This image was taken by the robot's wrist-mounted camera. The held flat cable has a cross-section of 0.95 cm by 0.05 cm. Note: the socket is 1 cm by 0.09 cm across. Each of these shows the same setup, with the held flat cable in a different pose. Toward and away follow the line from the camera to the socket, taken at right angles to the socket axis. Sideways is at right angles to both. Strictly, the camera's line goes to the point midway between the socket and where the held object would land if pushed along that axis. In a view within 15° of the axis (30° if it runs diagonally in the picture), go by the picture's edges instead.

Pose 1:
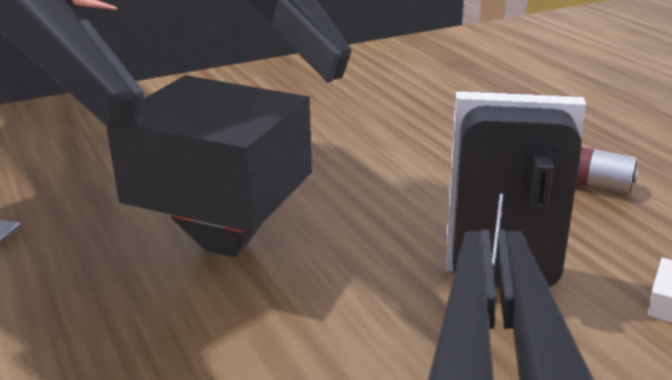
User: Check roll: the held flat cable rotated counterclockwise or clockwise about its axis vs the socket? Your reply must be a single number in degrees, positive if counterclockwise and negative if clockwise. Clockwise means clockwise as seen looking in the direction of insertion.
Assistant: +1
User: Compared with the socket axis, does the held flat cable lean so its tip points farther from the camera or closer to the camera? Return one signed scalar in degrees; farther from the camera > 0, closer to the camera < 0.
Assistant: -5
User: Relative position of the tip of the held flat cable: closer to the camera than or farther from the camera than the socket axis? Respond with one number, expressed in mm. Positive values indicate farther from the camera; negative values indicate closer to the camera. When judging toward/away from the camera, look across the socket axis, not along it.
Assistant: -3.2
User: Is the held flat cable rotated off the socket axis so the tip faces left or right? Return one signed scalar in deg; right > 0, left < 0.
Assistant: +9
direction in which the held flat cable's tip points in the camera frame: [0.14, -0.53, 0.84]

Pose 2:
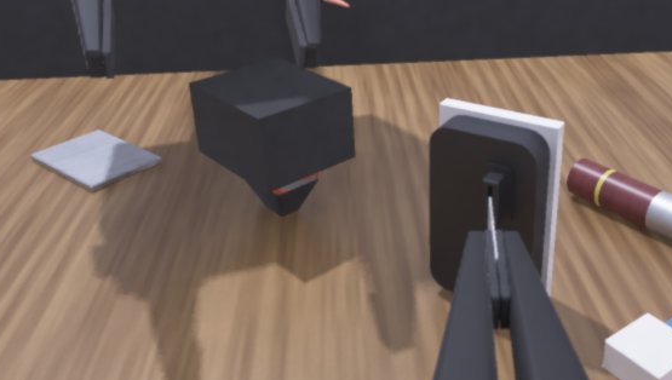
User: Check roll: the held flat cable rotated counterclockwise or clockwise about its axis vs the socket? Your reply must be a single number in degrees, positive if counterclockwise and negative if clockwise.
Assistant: 0
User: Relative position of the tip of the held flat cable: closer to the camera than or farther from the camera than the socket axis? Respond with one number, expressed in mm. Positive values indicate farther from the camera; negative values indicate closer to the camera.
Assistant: -4.1
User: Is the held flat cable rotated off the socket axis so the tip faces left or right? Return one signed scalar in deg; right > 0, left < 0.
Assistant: -23
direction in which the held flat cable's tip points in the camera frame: [0.00, -0.43, 0.90]

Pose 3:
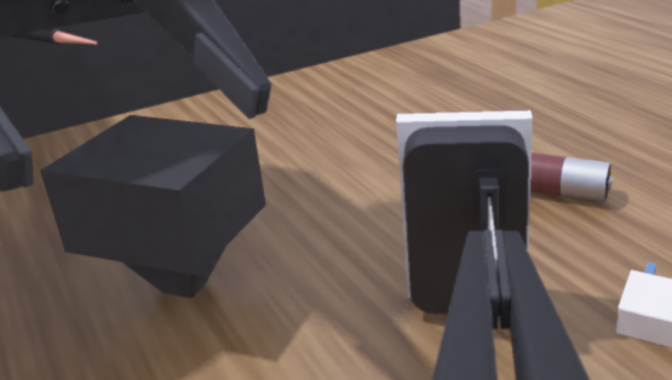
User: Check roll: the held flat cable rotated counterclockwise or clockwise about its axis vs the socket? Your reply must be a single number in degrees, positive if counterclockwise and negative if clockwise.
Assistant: 0
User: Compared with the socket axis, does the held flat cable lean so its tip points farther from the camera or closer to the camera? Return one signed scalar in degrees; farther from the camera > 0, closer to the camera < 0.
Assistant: 0
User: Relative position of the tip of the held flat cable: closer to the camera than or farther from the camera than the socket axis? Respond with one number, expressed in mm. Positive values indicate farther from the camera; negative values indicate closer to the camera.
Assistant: 0.0
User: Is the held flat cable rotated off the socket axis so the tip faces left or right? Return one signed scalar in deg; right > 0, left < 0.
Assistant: 0
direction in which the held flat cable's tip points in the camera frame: [0.00, -0.43, 0.90]
